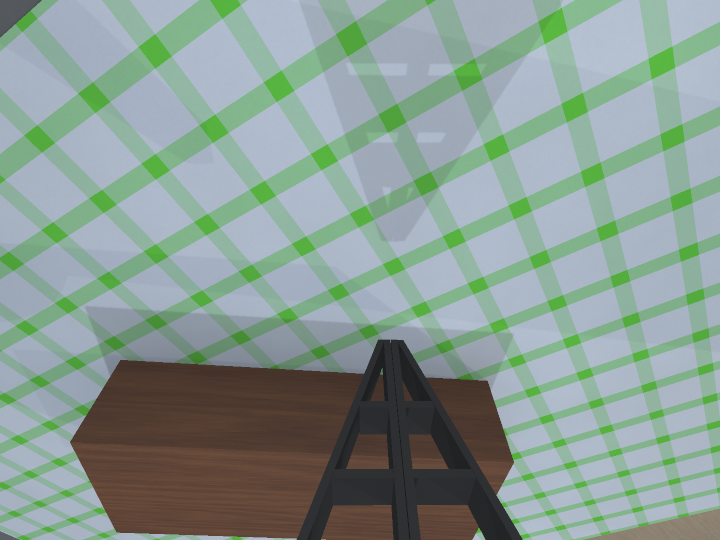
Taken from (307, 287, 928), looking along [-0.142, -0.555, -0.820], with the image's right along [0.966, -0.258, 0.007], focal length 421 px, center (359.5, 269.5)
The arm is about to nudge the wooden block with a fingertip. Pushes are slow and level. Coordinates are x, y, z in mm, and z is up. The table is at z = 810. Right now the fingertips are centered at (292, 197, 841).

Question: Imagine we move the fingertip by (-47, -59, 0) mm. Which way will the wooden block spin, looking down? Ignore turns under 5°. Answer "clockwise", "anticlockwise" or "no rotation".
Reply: no rotation
